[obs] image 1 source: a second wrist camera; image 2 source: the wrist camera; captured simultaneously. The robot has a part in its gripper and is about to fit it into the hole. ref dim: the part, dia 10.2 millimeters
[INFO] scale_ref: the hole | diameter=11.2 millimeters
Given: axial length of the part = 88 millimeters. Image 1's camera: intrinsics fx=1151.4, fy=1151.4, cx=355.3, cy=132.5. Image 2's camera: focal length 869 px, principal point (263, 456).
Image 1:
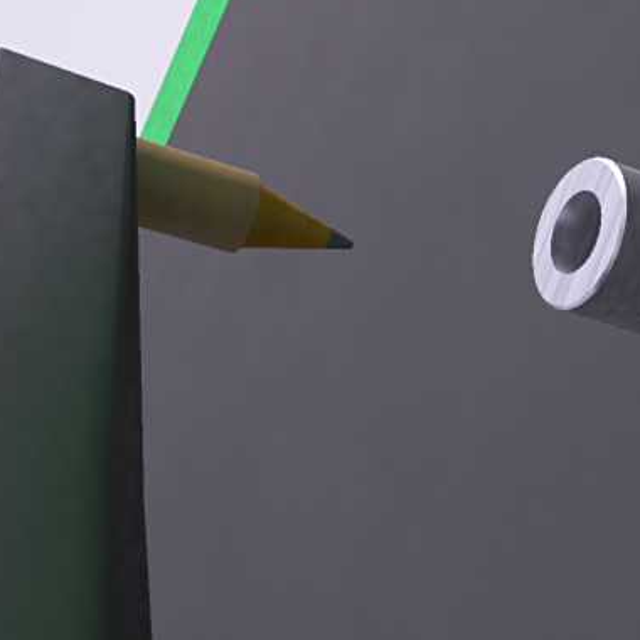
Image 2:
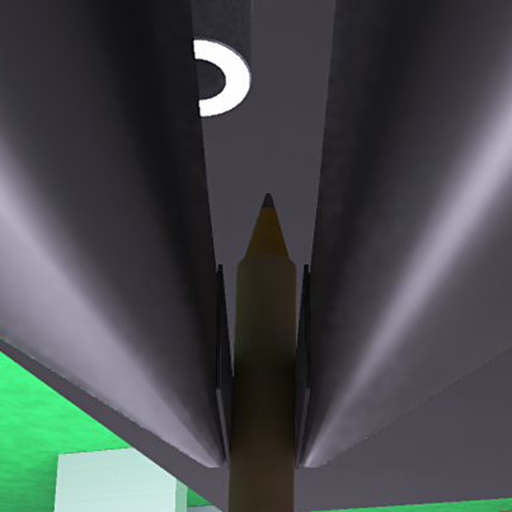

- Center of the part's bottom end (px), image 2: (268, 194)
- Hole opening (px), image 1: (575, 231)
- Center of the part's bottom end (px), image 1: (351, 245)

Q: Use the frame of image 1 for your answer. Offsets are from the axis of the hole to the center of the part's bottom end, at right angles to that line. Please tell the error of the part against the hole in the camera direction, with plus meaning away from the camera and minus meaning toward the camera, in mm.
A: +8.4 mm

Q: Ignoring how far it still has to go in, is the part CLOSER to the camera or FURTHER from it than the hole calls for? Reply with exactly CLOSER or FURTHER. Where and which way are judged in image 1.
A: FURTHER
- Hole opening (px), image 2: (196, 80)
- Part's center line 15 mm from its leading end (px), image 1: (243, 213)
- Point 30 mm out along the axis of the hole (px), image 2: (192, 221)

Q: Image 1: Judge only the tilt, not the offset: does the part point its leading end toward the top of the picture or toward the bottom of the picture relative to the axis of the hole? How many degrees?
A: 0 deg
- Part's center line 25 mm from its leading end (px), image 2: (265, 322)
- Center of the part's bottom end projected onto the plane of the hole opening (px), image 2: (268, 76)
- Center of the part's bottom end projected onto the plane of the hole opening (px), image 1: (521, 297)

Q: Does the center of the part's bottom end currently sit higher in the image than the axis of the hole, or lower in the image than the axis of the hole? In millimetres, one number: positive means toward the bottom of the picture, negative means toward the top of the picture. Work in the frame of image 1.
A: 10.3

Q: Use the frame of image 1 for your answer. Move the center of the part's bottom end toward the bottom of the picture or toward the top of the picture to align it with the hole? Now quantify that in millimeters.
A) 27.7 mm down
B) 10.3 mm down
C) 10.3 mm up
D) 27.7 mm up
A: C

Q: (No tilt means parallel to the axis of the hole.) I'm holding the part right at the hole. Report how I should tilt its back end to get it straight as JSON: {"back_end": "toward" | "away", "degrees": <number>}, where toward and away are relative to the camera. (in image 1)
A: {"back_end": "away", "degrees": 2}

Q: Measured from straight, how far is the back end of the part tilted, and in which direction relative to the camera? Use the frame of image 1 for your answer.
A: 2°, toward the camera
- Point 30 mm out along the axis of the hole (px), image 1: (365, 162)
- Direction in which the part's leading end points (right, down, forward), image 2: [0.02, -0.94, 0.33]

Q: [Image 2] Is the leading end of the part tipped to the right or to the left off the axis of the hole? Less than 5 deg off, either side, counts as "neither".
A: neither

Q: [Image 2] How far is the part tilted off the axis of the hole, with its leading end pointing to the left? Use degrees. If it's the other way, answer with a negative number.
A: -1

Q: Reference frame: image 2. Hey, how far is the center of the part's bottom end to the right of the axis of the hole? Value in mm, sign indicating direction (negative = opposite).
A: 13.2

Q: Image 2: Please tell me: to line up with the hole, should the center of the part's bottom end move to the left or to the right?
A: Left
